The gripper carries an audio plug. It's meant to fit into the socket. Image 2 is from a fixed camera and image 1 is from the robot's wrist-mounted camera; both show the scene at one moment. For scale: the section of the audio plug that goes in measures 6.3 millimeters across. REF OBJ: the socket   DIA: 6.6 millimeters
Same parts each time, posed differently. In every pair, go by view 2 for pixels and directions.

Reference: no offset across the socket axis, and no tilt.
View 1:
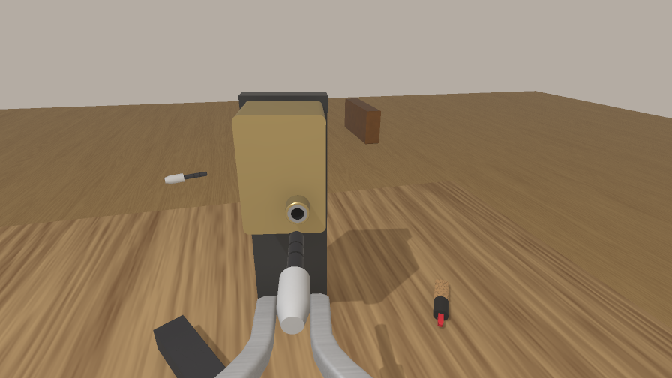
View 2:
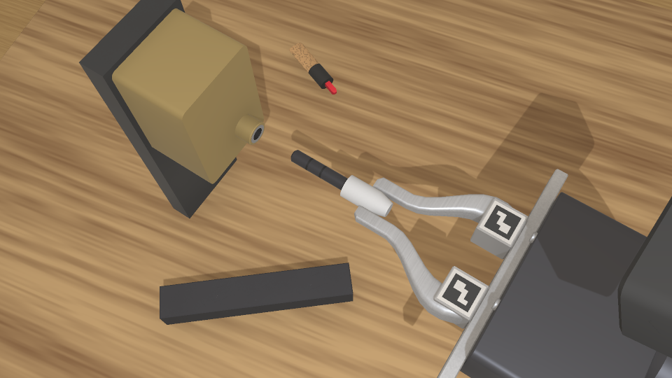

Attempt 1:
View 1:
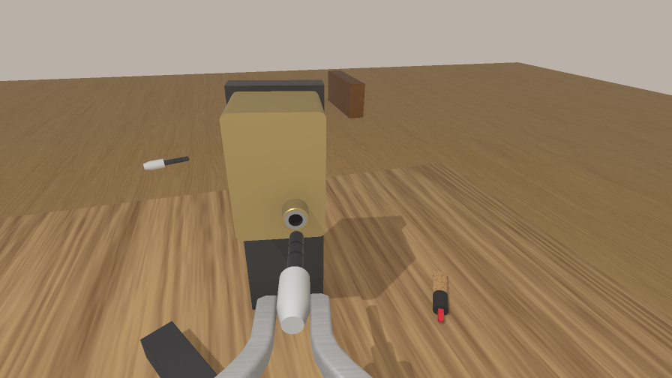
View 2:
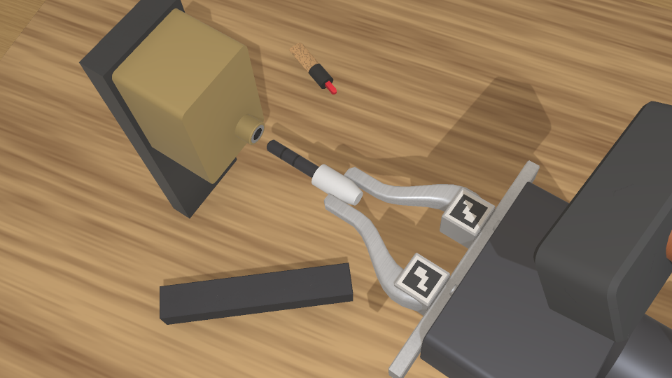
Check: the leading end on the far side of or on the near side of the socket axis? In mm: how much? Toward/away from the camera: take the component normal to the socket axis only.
4.0 mm to the far side

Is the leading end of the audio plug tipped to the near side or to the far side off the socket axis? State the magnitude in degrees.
5 degrees to the far side
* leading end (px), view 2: (269, 144)
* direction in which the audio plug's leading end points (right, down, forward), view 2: [-0.80, -0.49, 0.33]

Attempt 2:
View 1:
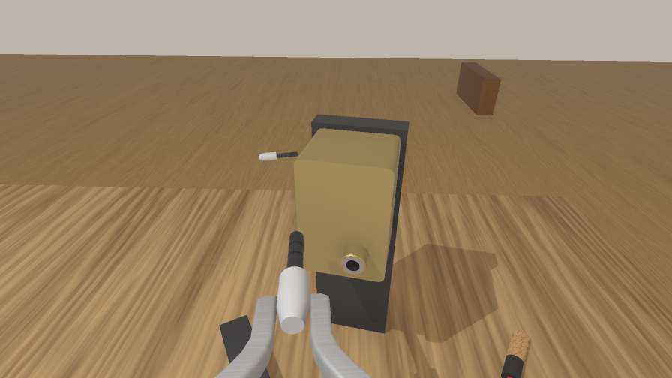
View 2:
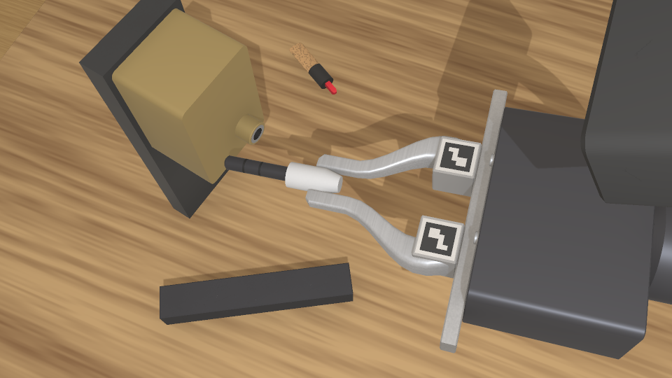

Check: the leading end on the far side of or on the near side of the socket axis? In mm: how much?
23.4 mm to the near side
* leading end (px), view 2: (226, 162)
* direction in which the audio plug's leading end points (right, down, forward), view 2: [-0.95, -0.19, 0.24]
